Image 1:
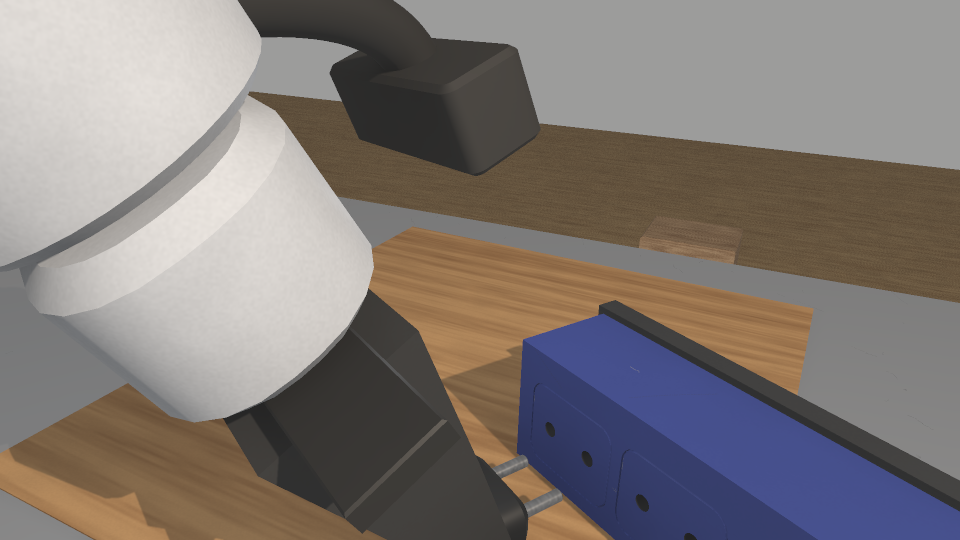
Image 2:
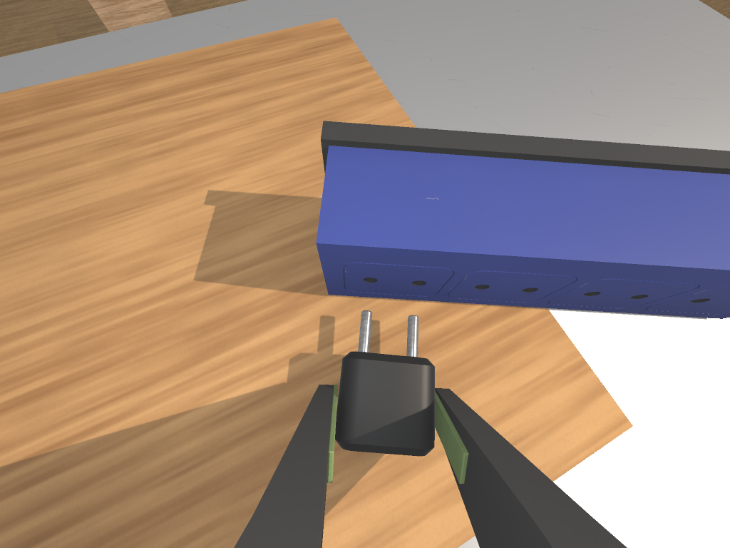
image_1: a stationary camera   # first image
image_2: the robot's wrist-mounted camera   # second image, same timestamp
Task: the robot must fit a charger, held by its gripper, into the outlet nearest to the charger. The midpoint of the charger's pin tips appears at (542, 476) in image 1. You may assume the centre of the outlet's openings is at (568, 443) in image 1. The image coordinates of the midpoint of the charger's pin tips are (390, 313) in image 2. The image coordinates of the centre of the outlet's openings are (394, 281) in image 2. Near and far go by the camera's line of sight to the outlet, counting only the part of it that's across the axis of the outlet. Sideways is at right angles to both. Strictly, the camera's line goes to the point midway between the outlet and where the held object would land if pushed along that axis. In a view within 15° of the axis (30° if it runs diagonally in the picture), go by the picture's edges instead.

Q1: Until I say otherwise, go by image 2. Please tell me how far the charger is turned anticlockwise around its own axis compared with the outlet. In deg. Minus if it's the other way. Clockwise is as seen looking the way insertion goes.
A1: -3
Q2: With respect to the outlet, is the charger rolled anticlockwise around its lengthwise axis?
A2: No
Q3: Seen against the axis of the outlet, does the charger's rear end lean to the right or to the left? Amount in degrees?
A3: Left, 2 deg
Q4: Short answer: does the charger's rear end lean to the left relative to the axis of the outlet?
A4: Yes
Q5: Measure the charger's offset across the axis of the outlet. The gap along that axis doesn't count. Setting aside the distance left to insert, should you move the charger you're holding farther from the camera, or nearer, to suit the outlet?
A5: Nearer
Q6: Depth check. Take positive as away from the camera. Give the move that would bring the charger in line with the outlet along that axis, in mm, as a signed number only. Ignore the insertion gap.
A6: -9.5
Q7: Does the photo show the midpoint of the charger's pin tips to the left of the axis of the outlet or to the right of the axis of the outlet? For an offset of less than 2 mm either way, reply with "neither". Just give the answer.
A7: neither
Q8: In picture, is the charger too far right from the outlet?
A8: No
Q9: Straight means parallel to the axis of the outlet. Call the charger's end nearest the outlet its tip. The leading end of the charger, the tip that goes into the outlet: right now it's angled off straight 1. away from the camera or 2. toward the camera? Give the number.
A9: 2
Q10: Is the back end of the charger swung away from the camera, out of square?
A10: Yes
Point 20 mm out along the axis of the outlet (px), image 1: (521, 464)
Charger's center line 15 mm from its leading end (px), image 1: (505, 494)
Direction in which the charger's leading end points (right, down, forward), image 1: [0.85, -0.24, 0.47]
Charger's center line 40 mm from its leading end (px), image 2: (384, 423)
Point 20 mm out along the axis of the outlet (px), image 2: (394, 333)
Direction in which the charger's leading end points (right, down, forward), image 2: [0.09, -0.94, 0.33]
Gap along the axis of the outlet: 10.2 mm
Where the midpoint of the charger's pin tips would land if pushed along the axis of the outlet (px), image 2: (390, 289)
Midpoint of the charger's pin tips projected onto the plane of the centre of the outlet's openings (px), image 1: (565, 466)
